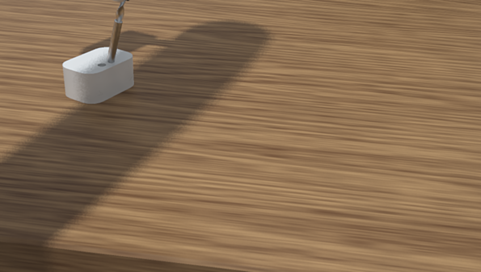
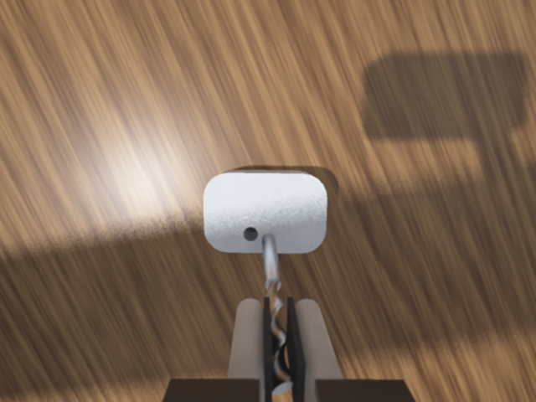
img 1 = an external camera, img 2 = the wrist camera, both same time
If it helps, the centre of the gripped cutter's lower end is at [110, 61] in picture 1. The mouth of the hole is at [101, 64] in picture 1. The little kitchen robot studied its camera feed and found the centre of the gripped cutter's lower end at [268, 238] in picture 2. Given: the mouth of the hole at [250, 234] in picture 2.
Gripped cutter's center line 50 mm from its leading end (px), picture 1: [121, 5]
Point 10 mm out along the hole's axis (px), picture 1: [100, 53]
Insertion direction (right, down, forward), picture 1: [-0.05, 0.87, 0.48]
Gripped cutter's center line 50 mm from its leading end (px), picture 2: [275, 308]
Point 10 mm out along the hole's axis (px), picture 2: [249, 239]
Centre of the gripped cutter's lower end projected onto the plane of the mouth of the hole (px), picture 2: [268, 238]
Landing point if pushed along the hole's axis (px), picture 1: [110, 62]
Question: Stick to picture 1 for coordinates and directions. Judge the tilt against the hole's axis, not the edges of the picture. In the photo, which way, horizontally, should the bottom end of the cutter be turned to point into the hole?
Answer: Right
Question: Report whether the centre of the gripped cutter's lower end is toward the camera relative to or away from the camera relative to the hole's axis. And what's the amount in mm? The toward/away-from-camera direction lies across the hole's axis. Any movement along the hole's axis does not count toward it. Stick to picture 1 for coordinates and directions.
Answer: Away, 4.7 mm
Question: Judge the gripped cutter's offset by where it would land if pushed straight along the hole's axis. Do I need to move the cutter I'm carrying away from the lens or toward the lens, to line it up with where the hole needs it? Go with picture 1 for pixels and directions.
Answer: I need to move it toward the lens.
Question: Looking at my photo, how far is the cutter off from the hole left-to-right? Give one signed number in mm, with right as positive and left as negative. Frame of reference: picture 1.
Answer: +7.0 mm
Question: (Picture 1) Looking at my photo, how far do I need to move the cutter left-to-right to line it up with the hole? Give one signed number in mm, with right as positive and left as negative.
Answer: -7.0 mm
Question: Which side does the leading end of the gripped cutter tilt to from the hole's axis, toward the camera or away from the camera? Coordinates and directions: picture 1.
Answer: Away
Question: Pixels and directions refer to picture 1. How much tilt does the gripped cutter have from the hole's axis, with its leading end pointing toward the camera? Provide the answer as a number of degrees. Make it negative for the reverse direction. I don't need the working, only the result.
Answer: -8
